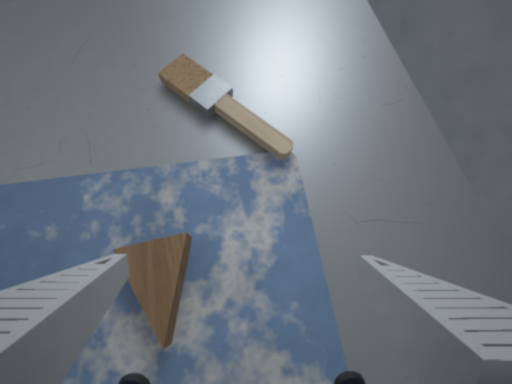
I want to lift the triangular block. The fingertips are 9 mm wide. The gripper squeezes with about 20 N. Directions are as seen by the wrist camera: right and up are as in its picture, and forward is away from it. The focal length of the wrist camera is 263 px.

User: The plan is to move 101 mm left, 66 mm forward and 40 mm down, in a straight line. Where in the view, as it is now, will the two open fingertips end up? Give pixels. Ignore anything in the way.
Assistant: (16, 299) and (159, 299)

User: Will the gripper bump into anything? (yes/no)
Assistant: no

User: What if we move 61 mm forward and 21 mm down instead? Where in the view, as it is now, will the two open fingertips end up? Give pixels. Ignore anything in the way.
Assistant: (177, 271) and (320, 272)
